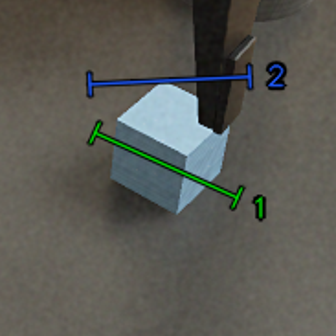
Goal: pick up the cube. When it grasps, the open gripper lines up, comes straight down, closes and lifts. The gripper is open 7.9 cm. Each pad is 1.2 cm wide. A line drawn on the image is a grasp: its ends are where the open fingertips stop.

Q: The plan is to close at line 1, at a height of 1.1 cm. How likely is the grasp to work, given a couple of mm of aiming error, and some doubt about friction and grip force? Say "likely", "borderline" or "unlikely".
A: likely
